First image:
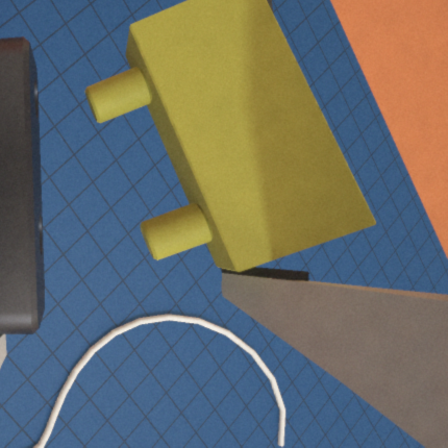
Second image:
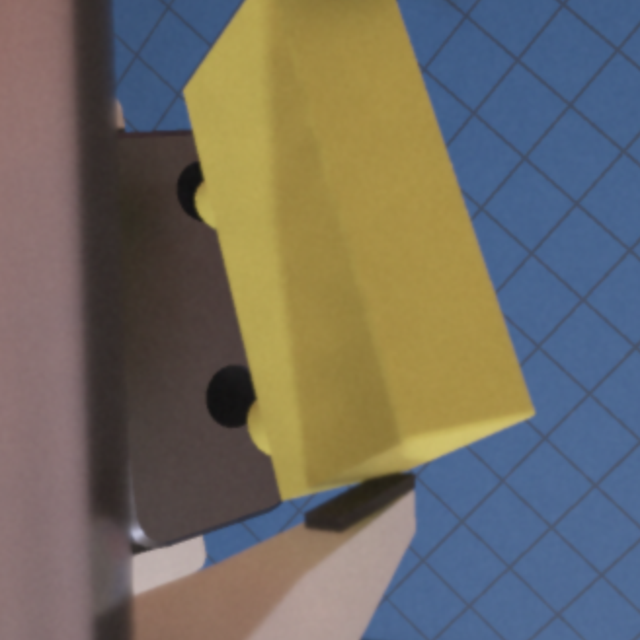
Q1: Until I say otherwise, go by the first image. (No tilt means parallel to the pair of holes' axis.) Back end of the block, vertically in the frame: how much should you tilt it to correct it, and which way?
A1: 19°, down
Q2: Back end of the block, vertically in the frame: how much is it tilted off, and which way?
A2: 19°, up
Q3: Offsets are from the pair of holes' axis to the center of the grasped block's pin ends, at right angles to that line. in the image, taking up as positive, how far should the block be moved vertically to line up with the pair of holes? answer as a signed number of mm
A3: +2.1 mm
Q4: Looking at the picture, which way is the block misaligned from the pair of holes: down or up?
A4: Down
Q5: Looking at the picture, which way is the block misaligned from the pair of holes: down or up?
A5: Down
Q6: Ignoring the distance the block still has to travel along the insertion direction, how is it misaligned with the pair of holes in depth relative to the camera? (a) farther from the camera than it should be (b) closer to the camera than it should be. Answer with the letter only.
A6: b
